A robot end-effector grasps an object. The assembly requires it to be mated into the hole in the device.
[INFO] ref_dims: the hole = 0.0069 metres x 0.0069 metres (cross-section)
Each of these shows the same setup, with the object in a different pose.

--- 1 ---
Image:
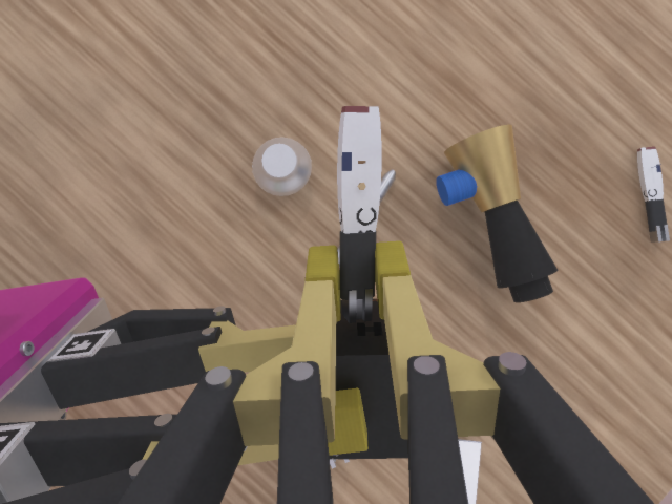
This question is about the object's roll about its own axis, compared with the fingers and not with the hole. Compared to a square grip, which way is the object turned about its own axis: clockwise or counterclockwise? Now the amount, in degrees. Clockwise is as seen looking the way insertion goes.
Counterclockwise, 17 degrees
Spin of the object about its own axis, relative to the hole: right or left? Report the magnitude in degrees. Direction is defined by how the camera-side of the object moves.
Right, 16 degrees
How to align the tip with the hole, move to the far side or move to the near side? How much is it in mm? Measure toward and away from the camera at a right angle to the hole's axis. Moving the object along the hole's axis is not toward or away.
Near side, 2.1 mm
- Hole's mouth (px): [369, 329]
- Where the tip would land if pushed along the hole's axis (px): [356, 325]

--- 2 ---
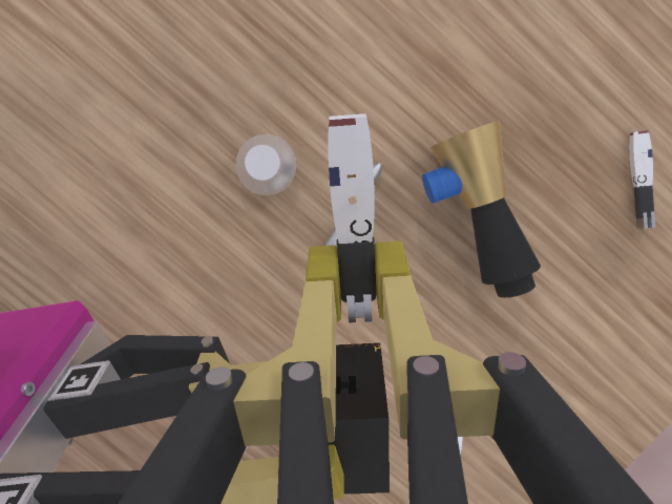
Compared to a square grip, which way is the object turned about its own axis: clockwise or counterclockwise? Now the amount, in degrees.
0 degrees
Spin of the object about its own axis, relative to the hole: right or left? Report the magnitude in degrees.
0 degrees
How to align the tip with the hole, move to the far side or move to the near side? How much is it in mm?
Near side, 8.1 mm
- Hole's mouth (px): [344, 385]
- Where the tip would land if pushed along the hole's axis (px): [362, 364]
